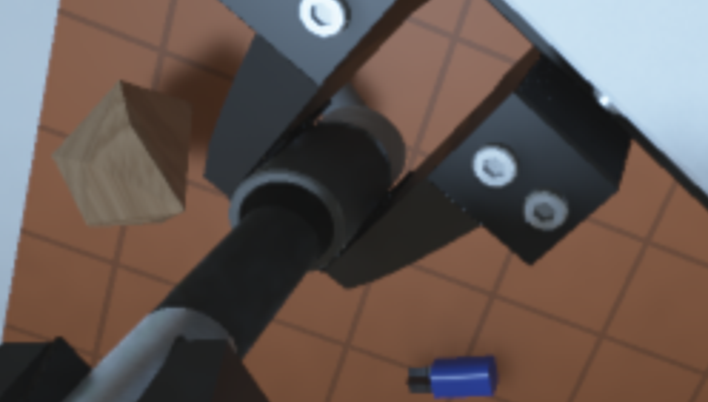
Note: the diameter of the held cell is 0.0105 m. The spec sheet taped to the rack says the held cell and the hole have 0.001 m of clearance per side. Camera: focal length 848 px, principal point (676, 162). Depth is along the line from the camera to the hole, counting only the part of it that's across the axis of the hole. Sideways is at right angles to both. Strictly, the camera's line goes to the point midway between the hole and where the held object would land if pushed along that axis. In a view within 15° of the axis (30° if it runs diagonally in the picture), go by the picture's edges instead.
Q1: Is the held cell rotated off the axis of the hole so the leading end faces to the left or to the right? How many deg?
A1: Left, 2°

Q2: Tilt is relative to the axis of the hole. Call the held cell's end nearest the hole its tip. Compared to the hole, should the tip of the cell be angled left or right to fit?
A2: Right.

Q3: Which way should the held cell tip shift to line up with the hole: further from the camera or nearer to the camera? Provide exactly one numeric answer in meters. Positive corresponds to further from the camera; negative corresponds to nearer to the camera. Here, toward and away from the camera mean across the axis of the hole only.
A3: -0.002

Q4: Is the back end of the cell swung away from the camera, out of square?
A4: Yes

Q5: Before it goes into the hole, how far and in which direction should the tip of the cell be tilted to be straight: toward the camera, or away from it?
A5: 2° away from the camera

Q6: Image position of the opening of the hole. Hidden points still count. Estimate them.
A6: (286, 224)

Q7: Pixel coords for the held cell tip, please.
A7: (279, 240)

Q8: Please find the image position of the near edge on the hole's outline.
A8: (315, 194)

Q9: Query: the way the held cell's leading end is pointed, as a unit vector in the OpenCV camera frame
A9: [-0.01, -0.40, 0.92]

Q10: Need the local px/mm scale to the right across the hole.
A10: 7.9

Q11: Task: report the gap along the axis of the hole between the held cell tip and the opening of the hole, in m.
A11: 0.001 m
